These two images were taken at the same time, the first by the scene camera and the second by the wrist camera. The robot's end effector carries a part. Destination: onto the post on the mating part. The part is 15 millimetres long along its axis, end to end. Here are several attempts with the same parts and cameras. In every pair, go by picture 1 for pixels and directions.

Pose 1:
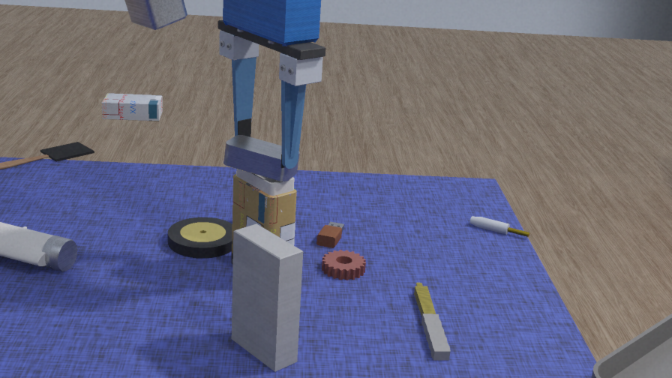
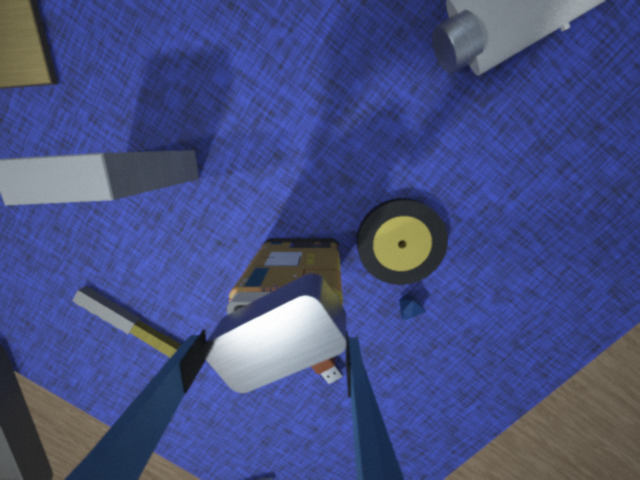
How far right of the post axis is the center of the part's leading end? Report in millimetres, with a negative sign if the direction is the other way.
-3.4
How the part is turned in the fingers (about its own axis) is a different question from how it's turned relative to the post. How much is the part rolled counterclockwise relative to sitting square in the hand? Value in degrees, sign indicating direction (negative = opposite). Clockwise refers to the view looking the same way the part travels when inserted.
+31
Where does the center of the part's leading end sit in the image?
(260,168)
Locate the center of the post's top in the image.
(265,171)
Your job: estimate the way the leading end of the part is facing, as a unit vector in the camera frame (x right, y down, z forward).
[-0.16, 0.91, 0.38]

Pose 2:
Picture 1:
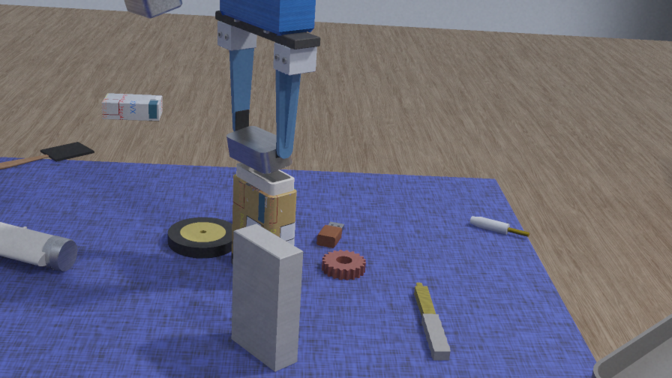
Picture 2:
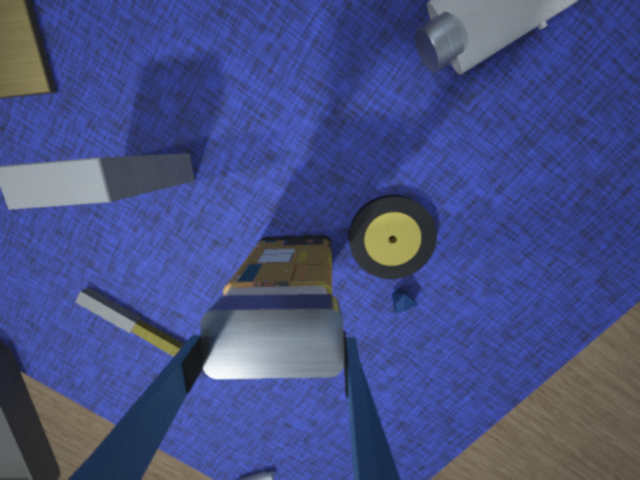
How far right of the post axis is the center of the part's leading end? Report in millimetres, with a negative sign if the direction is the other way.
-3.5
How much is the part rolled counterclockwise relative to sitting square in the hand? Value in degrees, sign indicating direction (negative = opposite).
0
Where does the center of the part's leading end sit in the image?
(260,159)
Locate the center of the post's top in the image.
(265,171)
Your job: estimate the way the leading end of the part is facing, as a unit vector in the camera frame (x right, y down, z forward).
[0.09, 0.89, 0.44]

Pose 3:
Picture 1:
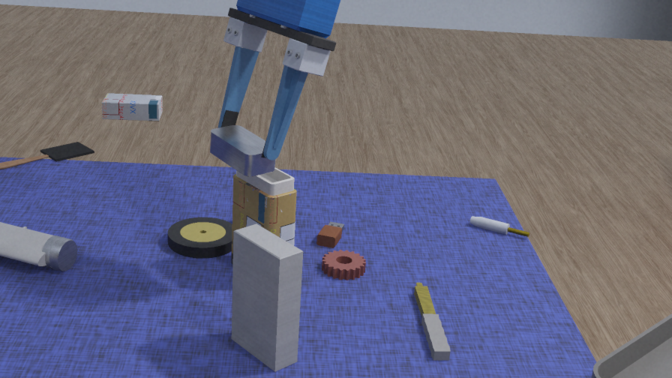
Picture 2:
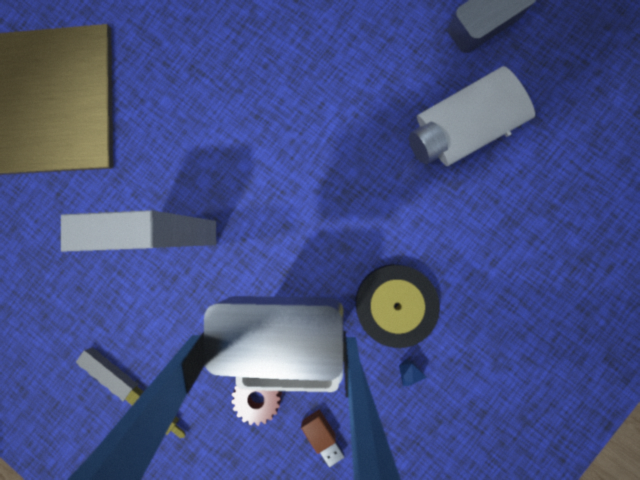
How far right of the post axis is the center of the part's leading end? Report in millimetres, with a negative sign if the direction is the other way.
-15.9
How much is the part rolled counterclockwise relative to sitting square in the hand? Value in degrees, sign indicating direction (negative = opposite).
0
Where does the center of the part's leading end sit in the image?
(241,160)
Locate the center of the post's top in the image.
(265,171)
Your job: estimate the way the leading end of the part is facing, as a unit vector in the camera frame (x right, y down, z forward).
[-0.10, 0.90, 0.43]

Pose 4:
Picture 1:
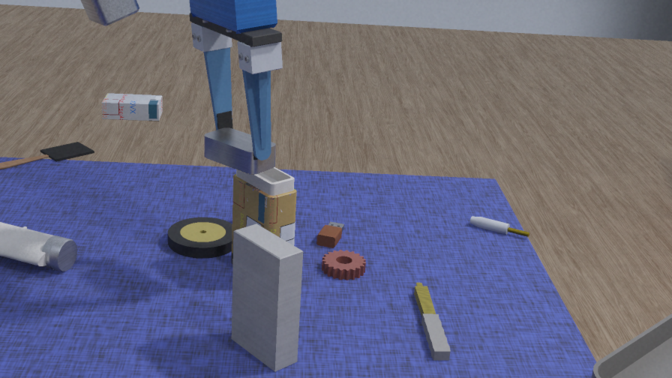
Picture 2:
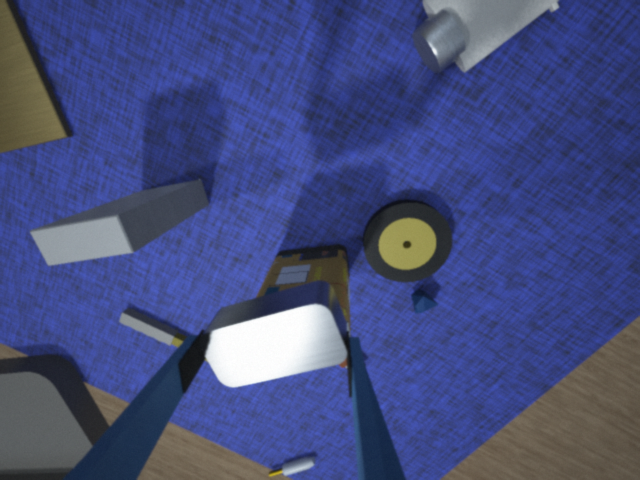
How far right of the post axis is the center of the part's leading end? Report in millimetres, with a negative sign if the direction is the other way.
-17.4
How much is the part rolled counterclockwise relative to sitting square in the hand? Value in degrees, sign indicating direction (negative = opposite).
+19
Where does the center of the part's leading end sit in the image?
(239,161)
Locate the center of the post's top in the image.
(265,171)
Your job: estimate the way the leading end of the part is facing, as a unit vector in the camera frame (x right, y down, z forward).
[-0.05, 0.92, 0.39]

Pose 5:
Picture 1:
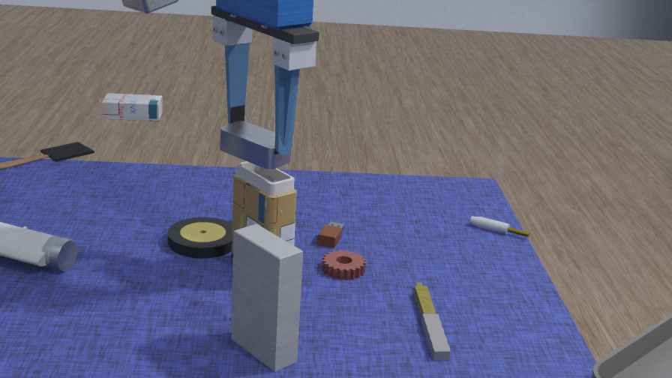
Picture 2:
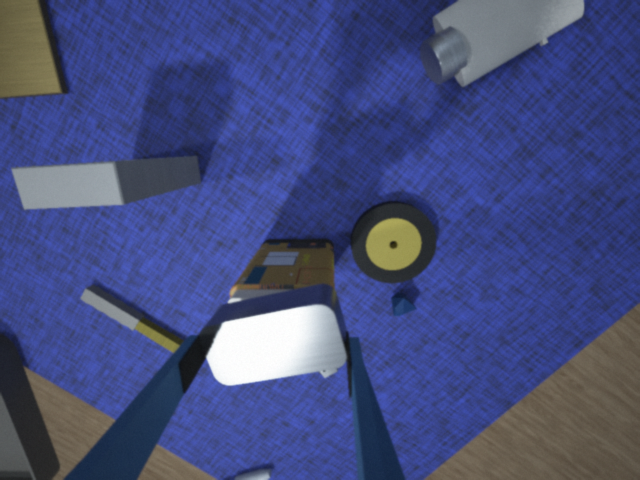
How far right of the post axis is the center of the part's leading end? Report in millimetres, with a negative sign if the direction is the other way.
-7.3
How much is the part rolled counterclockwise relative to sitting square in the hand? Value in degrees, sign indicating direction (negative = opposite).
+14
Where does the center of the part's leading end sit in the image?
(254,155)
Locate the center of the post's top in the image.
(265,171)
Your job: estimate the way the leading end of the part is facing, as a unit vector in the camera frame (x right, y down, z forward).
[-0.10, 0.90, 0.43]

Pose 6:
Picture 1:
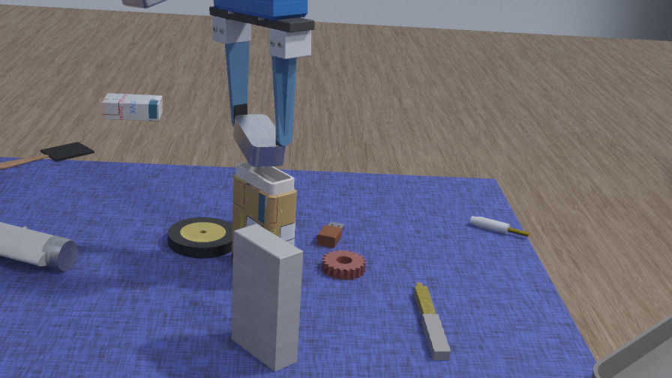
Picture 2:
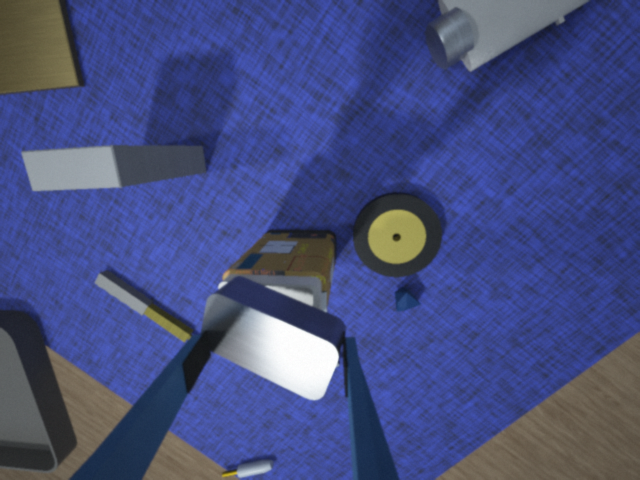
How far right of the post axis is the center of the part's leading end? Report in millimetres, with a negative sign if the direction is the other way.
-5.5
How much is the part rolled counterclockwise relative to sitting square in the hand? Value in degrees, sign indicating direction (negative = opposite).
-18
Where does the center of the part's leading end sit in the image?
(257,150)
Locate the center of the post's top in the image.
(265,171)
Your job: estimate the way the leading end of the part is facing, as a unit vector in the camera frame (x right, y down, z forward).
[-0.15, 0.86, 0.49]
